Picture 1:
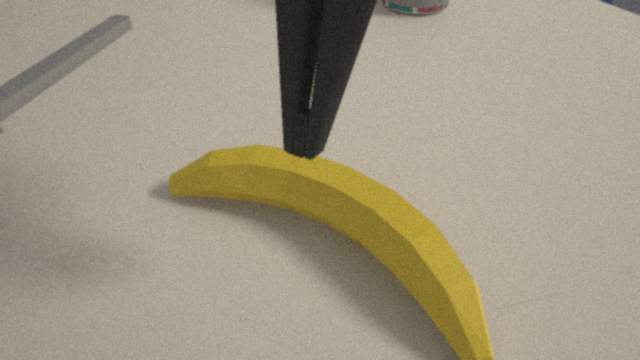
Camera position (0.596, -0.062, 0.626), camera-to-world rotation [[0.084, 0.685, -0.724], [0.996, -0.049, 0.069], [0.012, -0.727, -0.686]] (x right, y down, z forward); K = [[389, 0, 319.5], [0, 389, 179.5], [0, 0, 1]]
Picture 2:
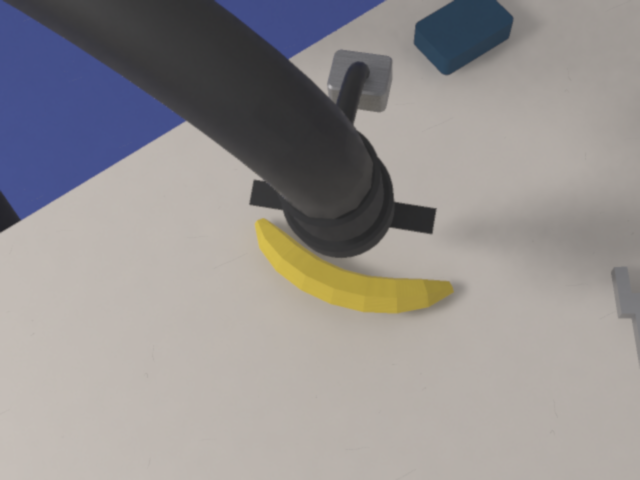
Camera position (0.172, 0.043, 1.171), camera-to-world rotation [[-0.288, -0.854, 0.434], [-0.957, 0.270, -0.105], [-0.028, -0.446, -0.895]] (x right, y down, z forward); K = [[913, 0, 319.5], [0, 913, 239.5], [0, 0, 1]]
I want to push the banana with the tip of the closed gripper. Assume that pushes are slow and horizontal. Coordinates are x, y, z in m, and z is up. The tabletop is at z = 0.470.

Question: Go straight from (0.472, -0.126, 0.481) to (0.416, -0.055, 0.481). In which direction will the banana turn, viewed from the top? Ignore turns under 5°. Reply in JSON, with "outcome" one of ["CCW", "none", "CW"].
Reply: {"outcome": "CW"}
